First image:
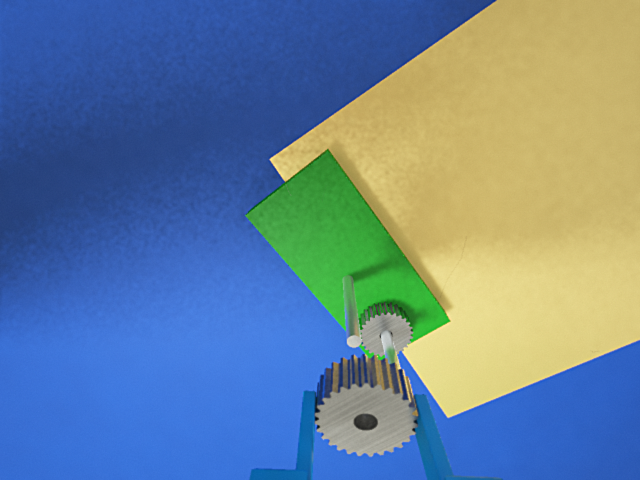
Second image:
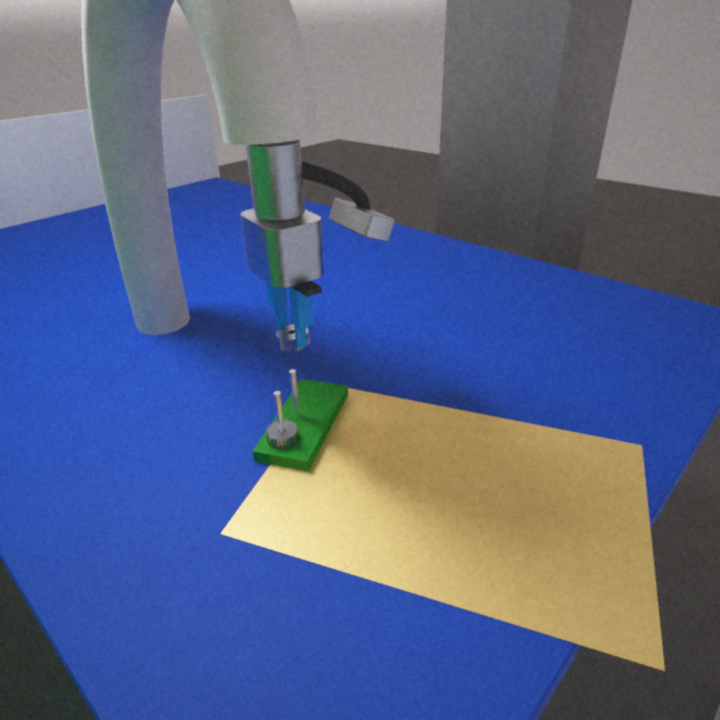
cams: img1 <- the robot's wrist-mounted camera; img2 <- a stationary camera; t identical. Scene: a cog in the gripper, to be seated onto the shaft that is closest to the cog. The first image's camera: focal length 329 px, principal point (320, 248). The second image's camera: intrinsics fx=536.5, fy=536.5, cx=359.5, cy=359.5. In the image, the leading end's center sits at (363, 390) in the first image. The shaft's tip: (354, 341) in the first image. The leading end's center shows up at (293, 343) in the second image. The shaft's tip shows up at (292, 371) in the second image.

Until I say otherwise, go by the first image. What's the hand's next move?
Tilt the cog's tail end 2.3° right, pivoting on its leading end. Shift the cog 1.6 mm left and 4.3 mm to the far side. Then guide it straight on.
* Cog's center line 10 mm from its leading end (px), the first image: (365, 414)
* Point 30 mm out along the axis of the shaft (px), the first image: (359, 394)
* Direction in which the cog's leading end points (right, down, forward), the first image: [0.07, -0.41, 0.91]
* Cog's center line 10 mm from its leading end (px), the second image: (292, 334)
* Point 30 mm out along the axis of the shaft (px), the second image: (289, 346)
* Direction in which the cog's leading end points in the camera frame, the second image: [0.07, 0.85, 0.52]
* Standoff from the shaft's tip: 32.5 mm
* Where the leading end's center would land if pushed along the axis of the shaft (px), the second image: (296, 370)
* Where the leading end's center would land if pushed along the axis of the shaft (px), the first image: (356, 333)
